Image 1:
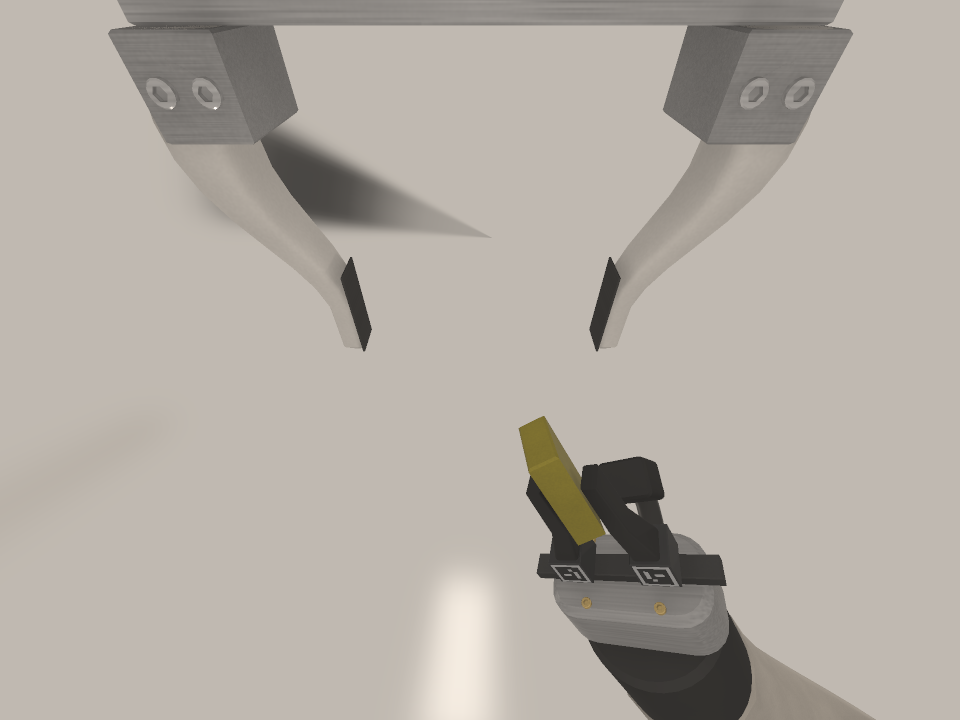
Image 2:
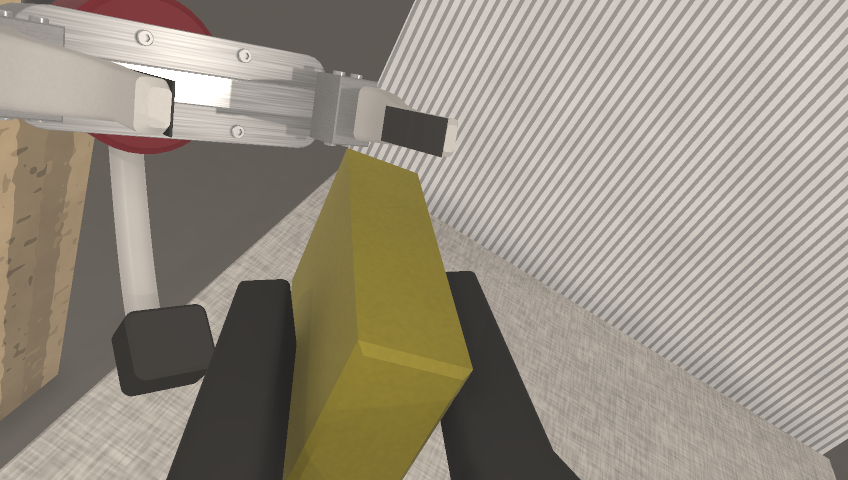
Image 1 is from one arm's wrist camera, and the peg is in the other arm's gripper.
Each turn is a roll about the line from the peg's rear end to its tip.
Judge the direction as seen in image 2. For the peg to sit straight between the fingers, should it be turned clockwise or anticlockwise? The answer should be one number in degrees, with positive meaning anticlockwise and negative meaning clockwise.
23.3
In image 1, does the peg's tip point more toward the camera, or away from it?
toward
